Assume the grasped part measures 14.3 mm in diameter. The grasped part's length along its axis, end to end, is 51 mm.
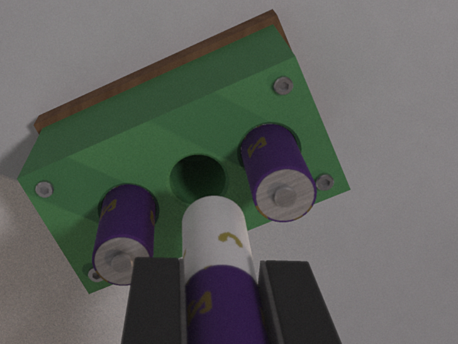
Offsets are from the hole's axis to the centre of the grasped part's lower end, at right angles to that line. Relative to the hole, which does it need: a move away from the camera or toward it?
away
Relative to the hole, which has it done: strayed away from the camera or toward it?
toward
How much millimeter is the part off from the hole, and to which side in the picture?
3 mm to the right
